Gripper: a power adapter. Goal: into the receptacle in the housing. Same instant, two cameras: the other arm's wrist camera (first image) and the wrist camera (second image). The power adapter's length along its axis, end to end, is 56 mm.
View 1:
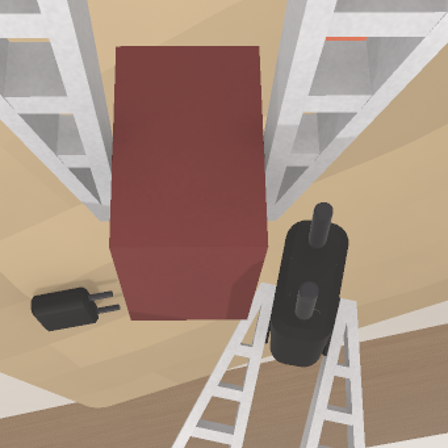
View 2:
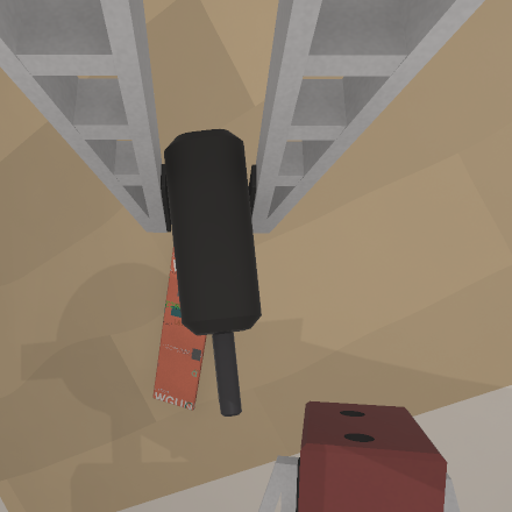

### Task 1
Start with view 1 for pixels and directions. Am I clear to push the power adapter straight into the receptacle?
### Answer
No. Tilt the power adapter's back end 7° to the left and 6° toward the viewer, pivoting on its tip. Roll it 13° clockwise, as seen from its back end. Shift the power adapter 25.8 mm to the left and 7.5 mm toward the viewer. Then push it straight in.

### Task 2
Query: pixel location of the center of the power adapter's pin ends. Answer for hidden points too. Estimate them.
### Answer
(316, 249)

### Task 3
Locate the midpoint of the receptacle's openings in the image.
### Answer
(195, 249)

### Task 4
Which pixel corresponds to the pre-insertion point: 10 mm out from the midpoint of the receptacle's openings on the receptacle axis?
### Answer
(195, 269)

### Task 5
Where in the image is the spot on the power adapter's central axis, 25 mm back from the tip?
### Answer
(308, 286)

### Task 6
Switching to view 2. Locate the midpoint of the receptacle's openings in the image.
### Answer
(355, 424)

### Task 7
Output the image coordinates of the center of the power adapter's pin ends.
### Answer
(229, 408)

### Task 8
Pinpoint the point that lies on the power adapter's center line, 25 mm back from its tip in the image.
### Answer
(217, 297)

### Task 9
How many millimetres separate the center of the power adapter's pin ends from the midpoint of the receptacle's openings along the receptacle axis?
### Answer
1.4 mm

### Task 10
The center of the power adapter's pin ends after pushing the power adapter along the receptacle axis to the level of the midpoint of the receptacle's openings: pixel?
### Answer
(229, 414)

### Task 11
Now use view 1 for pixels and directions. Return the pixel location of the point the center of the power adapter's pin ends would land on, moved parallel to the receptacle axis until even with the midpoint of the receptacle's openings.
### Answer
(317, 246)

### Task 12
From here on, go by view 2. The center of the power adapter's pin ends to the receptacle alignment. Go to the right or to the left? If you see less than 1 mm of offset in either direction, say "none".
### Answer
right

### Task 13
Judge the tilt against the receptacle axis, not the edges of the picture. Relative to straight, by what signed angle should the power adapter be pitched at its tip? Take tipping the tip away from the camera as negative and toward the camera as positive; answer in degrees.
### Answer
-5°

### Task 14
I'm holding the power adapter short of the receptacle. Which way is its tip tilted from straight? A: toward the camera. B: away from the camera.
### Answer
A
